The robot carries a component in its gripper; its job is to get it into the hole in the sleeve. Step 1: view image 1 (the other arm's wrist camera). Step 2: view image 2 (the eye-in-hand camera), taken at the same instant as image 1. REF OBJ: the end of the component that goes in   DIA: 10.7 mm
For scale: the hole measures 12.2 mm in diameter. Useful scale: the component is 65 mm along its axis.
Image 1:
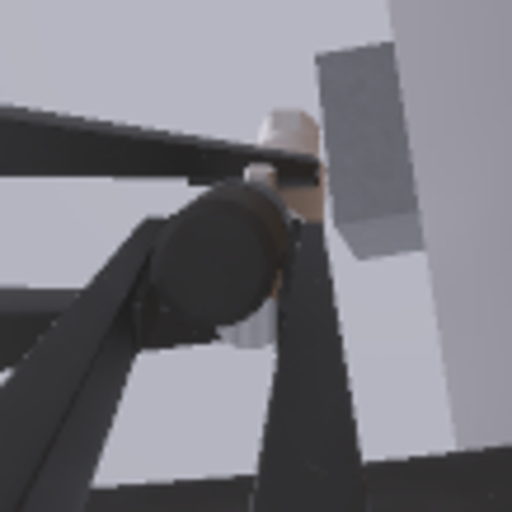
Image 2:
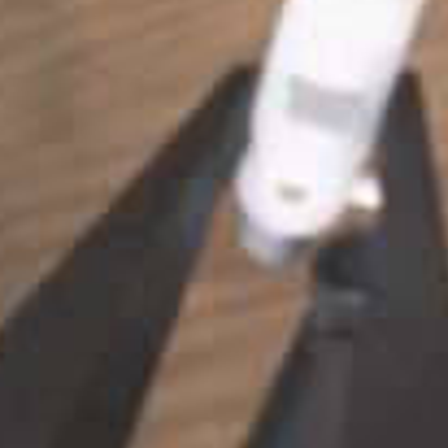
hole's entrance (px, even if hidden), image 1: (239, 232)
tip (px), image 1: (249, 320)
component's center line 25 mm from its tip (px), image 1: (268, 233)
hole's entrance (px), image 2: (361, 259)
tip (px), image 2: (274, 240)
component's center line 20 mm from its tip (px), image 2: (312, 126)
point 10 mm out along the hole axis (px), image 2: (357, 200)
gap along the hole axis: 2 mm
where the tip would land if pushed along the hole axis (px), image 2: (275, 253)
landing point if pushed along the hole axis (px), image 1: (247, 324)
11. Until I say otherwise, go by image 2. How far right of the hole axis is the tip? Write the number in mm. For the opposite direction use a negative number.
-12
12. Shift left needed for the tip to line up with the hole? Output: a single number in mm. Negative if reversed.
-12
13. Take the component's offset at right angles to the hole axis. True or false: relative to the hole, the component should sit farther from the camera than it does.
False
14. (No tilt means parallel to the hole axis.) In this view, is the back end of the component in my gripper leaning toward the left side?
No
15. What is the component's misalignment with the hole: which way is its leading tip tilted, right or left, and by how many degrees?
Left, 20.1 degrees
